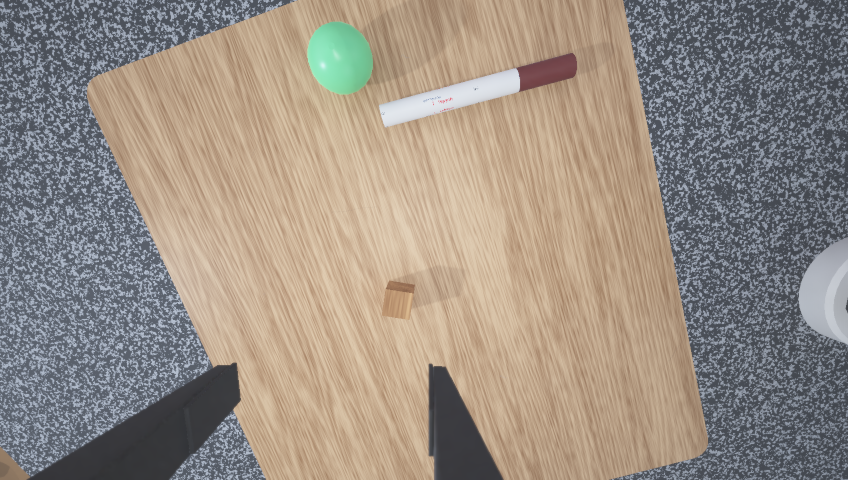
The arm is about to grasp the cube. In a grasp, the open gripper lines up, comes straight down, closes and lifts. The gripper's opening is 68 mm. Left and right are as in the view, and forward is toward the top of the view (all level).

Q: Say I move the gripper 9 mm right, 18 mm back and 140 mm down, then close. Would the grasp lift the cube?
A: Yes
